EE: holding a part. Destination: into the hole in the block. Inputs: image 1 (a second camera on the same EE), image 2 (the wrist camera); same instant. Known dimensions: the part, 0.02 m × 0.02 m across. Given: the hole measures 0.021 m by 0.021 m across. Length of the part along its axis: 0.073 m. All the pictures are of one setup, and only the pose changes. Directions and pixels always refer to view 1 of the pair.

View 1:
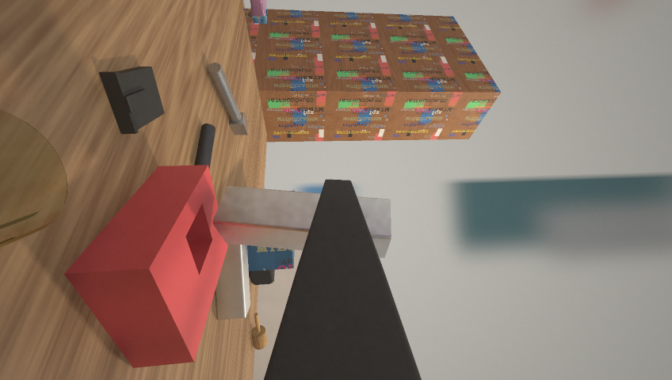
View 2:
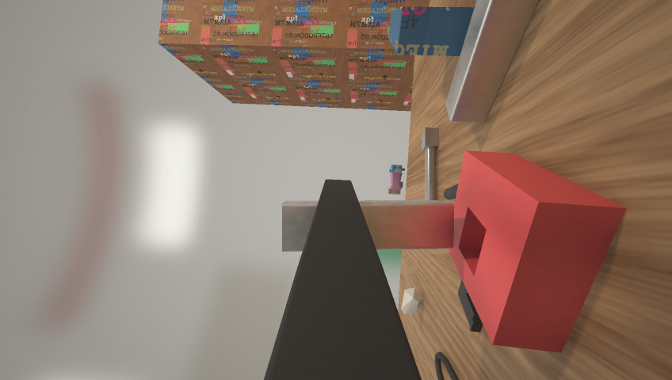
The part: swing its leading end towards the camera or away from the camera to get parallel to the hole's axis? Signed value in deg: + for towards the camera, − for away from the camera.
9
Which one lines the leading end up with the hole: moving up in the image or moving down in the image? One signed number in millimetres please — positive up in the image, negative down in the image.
-10
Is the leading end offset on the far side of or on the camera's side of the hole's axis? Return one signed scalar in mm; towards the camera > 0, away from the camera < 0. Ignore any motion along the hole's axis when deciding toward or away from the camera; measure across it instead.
-11
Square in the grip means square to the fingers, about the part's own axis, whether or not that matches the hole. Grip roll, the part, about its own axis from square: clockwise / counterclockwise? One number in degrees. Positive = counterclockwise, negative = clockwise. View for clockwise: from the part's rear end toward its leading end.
26
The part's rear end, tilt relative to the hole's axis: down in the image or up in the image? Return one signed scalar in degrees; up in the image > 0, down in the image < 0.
-8

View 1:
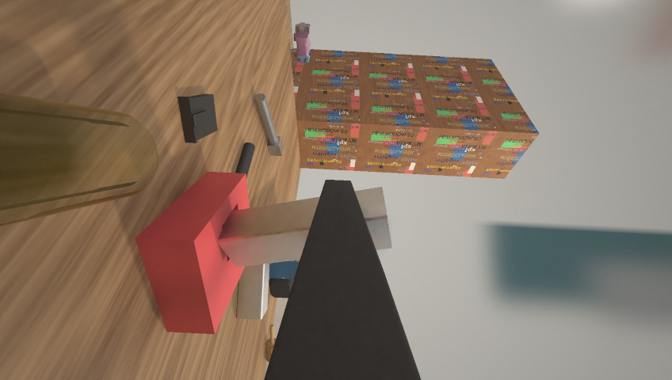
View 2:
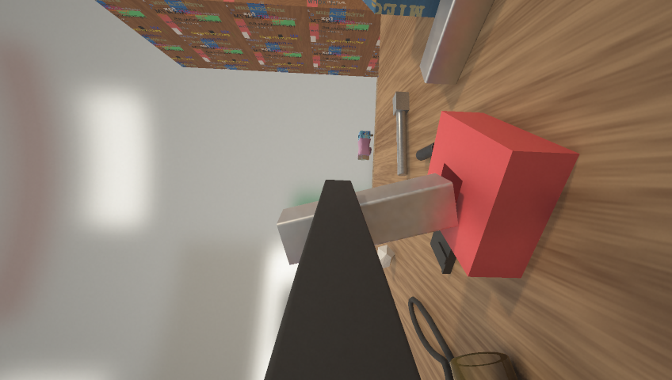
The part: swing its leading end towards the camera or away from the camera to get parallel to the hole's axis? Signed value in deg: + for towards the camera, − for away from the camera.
12
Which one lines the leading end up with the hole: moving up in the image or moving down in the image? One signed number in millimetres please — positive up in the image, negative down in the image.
3
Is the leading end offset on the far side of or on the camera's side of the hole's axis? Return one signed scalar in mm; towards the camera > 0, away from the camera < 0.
5
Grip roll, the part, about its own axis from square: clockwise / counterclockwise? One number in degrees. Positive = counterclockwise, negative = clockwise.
12
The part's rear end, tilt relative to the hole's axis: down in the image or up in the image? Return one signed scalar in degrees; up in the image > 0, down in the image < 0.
10

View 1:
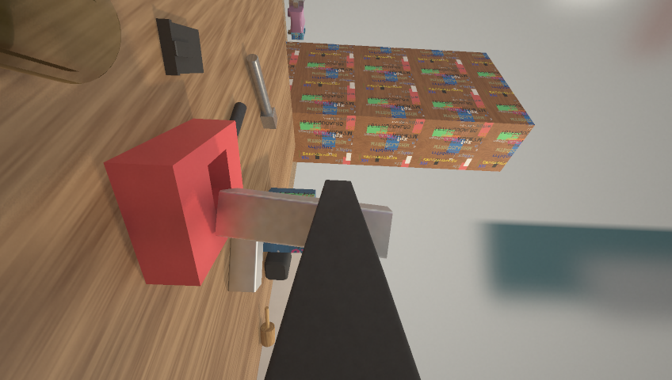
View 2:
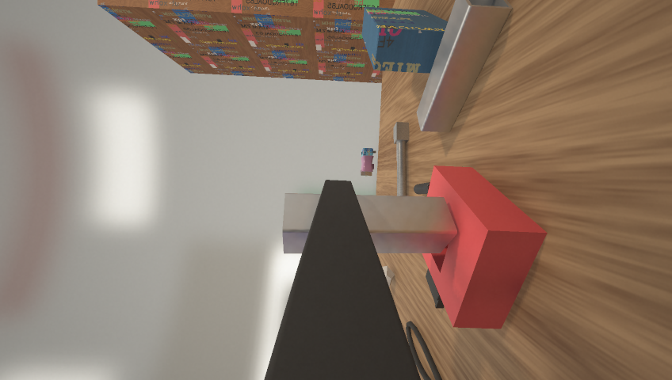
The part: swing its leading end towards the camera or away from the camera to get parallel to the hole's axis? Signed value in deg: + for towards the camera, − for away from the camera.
4
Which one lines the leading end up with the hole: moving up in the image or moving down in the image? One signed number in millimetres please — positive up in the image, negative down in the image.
14
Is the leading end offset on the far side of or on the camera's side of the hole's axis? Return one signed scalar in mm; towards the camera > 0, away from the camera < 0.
-3
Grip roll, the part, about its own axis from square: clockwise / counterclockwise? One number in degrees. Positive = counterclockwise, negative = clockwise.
-23
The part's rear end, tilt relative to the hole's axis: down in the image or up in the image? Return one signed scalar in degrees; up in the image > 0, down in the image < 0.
-5
